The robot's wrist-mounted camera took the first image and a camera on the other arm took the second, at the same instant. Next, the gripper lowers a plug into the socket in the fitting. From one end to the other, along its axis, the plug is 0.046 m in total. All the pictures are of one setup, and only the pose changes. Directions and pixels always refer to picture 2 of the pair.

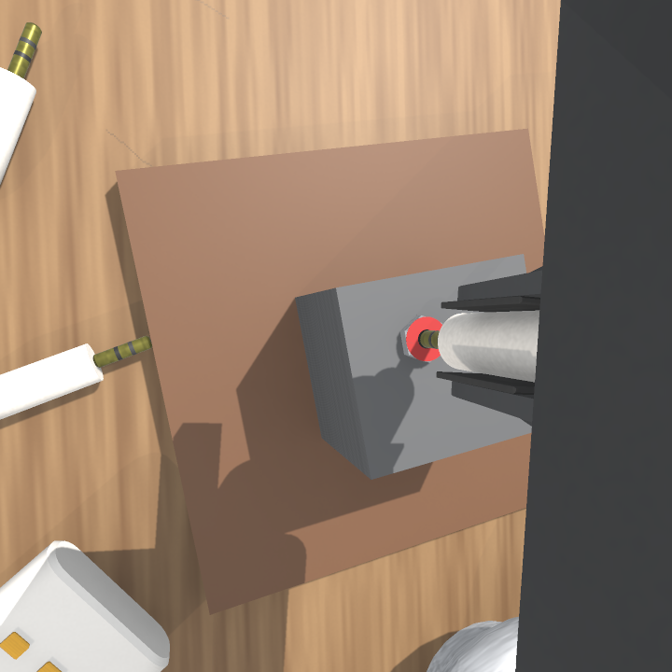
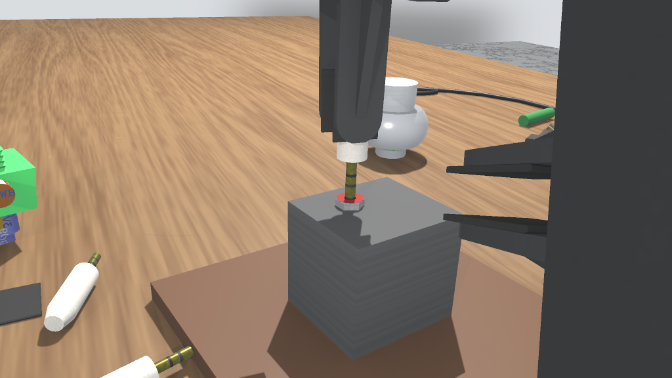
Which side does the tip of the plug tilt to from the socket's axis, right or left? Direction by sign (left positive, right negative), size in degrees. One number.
0.0
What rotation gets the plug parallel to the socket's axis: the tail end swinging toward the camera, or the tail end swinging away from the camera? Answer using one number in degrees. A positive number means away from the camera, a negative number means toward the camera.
0.0
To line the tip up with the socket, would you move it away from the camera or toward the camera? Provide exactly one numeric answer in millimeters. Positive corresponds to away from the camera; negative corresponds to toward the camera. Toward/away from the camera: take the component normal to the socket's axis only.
0
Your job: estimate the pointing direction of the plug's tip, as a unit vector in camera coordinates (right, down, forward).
[-0.03, 0.92, 0.39]
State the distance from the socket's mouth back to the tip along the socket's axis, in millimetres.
0 mm

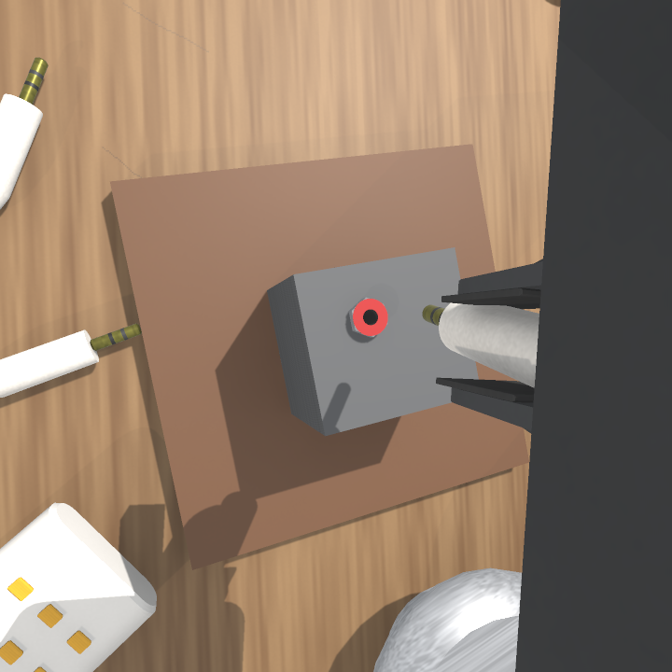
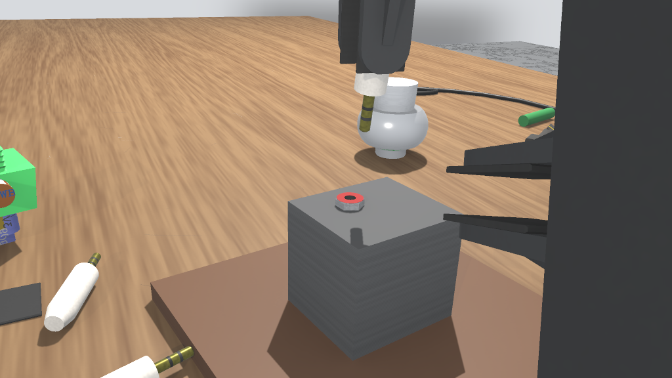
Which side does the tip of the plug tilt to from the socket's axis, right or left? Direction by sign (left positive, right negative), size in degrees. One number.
4.5
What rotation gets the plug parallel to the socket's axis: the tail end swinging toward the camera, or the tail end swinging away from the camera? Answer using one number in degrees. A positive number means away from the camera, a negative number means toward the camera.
10.9
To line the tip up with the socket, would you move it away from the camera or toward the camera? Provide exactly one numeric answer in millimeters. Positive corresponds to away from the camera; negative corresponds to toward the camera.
-2
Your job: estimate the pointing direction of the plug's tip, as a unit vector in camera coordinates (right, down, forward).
[-0.10, 0.83, 0.55]
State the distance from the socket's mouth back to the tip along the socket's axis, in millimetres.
23 mm
